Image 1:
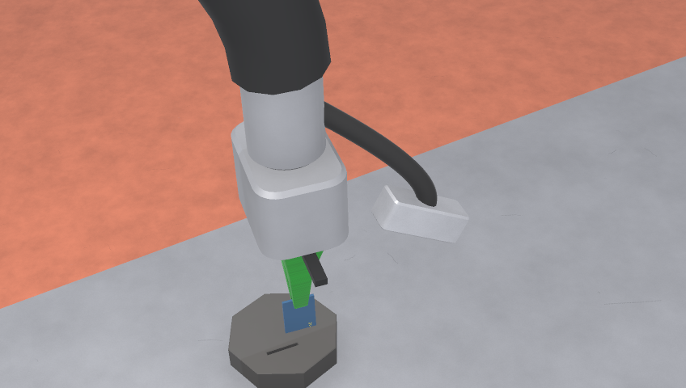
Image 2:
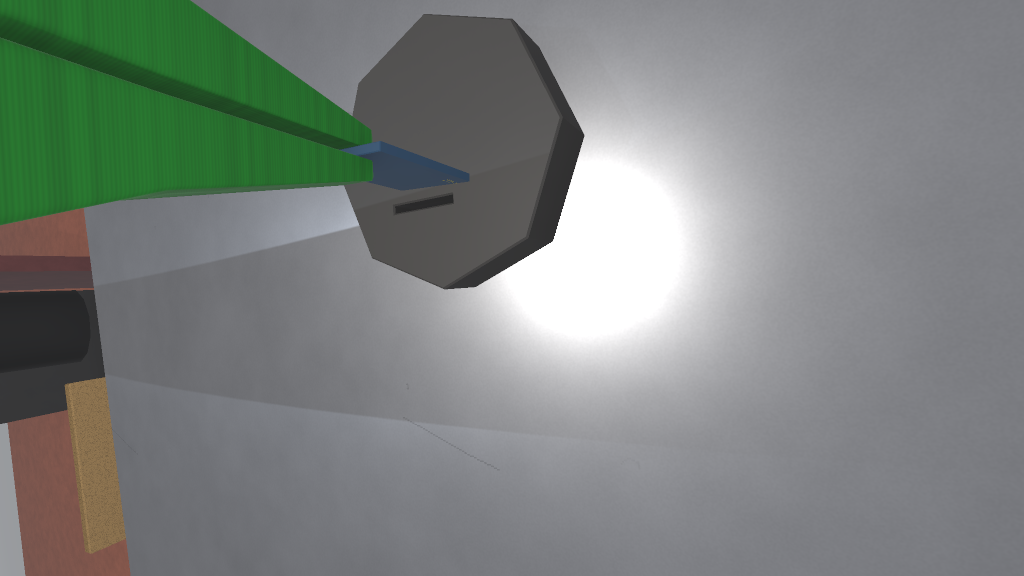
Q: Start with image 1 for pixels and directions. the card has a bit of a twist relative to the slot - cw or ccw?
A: cw
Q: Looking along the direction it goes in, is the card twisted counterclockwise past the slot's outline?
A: No.
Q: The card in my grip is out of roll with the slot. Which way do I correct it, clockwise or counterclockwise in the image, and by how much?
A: Counterclockwise, by 3.8°.
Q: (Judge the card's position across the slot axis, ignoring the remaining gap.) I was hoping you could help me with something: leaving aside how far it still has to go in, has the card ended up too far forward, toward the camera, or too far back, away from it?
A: back
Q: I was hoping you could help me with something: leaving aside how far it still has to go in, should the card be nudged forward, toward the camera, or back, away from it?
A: forward
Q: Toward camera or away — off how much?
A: 6.3 mm away from the camera.
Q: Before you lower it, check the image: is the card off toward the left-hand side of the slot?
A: No
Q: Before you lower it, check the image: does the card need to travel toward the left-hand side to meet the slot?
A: Yes
